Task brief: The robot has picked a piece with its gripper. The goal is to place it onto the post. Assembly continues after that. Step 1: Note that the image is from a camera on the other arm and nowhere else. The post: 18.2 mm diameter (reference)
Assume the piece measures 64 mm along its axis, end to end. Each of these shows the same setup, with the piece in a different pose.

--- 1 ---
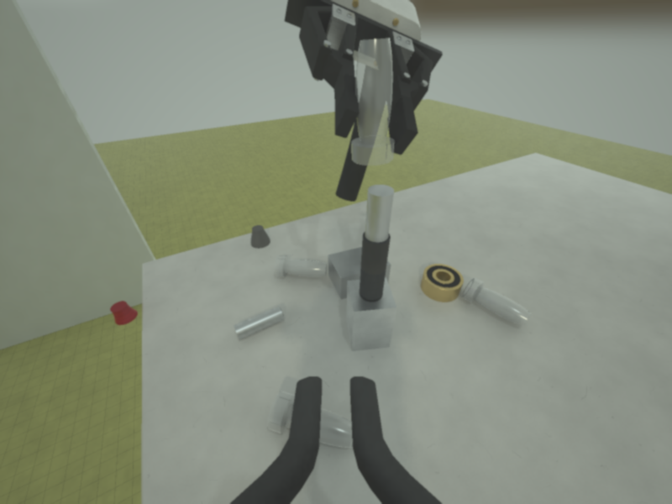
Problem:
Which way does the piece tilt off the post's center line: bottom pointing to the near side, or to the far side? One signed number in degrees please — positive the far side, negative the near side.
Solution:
-1
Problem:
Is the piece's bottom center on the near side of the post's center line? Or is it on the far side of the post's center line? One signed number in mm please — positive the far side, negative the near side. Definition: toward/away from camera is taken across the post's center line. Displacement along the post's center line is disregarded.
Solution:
+8
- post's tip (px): (380, 190)
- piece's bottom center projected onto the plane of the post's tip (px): (370, 184)
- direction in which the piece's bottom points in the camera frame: [0.06, 0.80, 0.60]

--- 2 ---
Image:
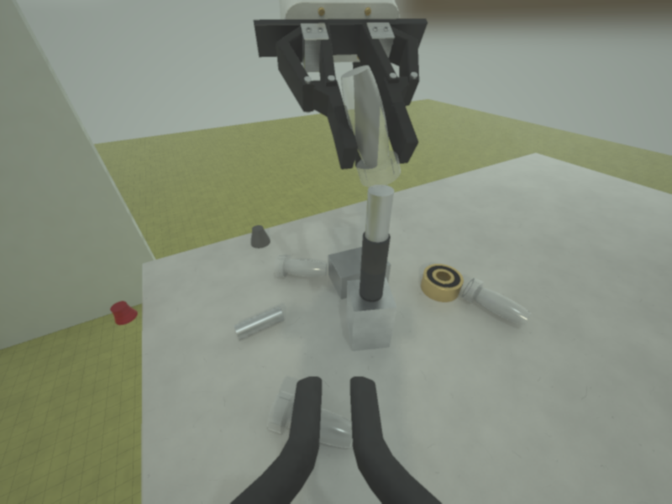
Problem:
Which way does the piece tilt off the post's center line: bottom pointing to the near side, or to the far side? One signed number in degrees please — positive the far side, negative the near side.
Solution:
+7
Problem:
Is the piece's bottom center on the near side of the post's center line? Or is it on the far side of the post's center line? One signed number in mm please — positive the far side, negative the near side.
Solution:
+3
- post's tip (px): (380, 190)
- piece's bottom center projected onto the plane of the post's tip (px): (379, 188)
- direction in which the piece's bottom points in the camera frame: [0.32, 0.70, 0.64]

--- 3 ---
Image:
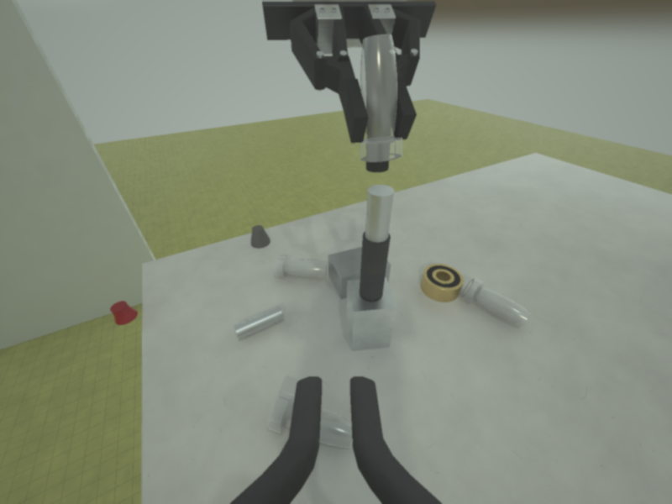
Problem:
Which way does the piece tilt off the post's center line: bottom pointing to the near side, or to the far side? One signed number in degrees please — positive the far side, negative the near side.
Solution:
-9
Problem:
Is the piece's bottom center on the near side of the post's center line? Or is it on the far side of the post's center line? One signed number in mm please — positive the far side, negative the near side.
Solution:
+5
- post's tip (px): (380, 190)
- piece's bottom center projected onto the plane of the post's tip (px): (378, 186)
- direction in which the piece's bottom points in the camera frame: [0.11, 0.87, 0.47]

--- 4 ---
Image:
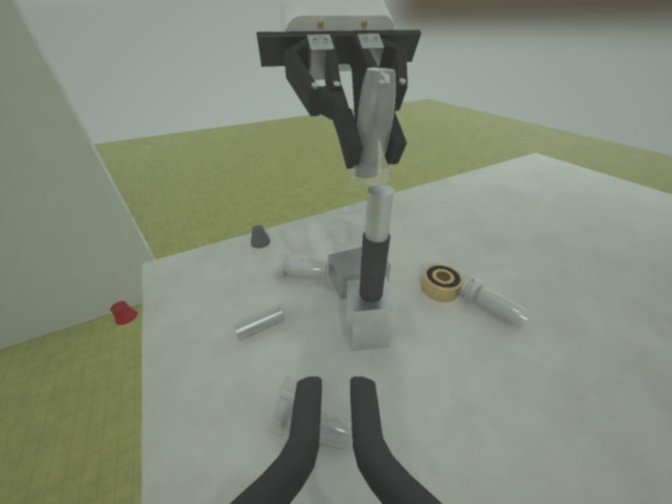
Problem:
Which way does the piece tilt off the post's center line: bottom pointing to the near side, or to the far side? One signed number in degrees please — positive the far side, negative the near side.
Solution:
0
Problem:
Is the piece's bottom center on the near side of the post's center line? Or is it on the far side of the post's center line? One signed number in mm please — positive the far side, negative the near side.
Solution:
+8
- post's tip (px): (380, 190)
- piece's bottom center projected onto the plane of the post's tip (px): (368, 184)
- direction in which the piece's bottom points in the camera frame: [-0.04, 0.78, 0.63]

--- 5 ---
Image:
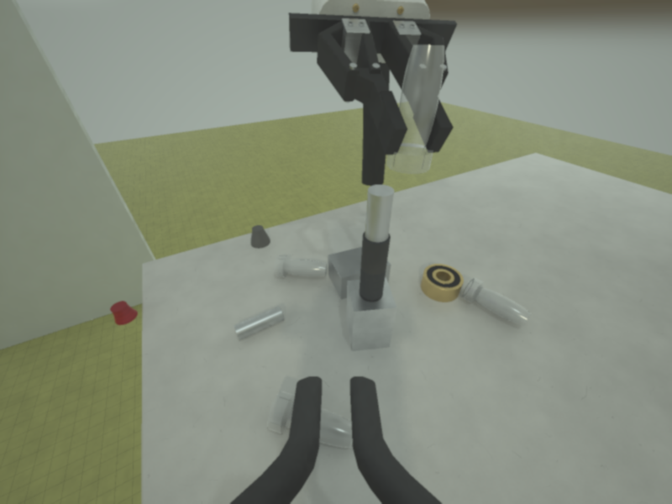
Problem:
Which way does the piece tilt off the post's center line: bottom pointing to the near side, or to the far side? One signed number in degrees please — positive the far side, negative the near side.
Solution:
-3
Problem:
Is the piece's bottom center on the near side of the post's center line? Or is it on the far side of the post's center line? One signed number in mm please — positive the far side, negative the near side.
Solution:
+4
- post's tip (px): (380, 190)
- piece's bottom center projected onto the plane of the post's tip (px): (404, 189)
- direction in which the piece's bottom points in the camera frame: [-0.02, 0.81, 0.59]

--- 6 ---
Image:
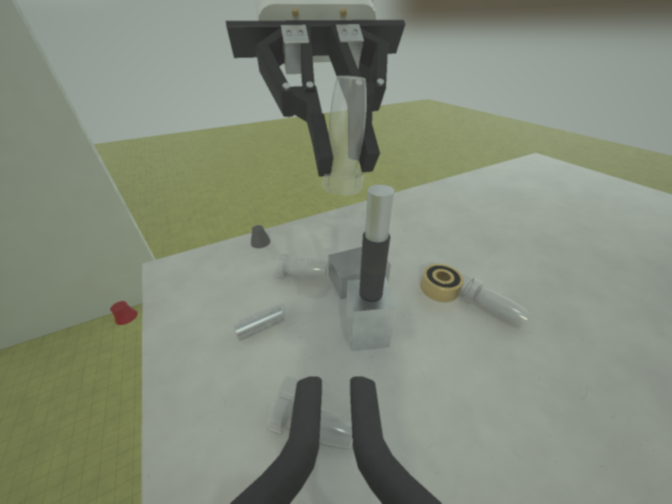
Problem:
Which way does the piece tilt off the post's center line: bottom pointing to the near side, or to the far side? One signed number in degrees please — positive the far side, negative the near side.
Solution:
-2
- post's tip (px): (380, 190)
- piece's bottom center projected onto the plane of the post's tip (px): (341, 190)
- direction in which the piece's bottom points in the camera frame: [-0.07, 0.80, 0.60]

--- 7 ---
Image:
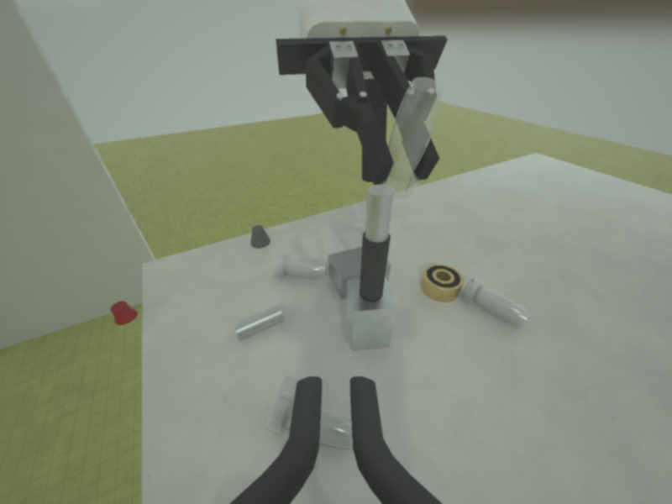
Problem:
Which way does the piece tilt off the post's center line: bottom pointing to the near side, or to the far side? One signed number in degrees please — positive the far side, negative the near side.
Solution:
+15
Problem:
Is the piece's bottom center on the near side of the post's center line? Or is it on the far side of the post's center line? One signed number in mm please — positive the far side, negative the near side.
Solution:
-1
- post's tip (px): (380, 190)
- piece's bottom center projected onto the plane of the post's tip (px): (392, 192)
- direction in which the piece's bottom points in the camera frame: [-0.09, 0.57, 0.82]
